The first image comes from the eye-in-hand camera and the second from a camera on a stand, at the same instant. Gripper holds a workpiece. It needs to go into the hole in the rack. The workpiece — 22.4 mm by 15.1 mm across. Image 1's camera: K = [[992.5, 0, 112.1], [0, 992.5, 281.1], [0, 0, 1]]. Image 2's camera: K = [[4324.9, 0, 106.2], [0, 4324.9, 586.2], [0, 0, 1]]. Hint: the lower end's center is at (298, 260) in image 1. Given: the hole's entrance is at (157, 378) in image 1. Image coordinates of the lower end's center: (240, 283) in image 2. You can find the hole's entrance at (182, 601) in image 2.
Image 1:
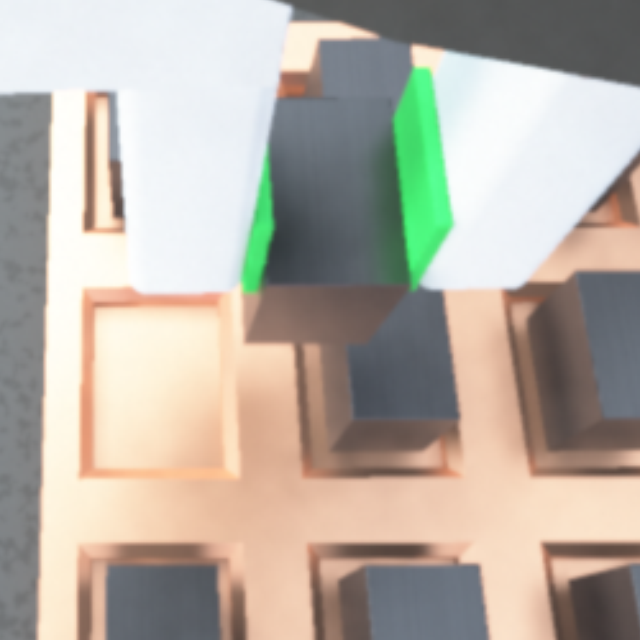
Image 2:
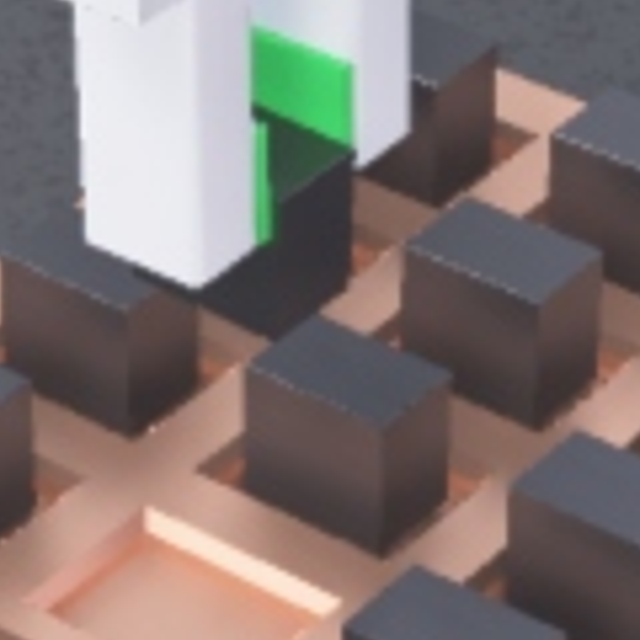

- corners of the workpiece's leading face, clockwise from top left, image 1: (235, 181), (351, 181), (366, 344), (243, 345)
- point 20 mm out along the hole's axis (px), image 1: (158, 338)
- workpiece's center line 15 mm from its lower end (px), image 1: (320, 211)
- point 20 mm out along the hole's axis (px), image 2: (180, 476)
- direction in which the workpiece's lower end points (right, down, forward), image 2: [-0.01, 0.78, 0.63]
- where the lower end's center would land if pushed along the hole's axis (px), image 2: (240, 520)
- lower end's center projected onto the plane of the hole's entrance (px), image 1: (266, 351)

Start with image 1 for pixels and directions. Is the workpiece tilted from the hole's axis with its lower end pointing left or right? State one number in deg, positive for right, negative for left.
-1

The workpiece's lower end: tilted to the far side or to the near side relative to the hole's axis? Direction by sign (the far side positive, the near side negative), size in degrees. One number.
1

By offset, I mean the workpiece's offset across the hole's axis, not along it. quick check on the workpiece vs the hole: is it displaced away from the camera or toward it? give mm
away from the camera, 8.2 mm

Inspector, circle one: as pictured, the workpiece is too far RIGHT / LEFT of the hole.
Right

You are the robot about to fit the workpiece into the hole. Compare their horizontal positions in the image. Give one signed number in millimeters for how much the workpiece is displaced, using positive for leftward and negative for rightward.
-16.4 mm
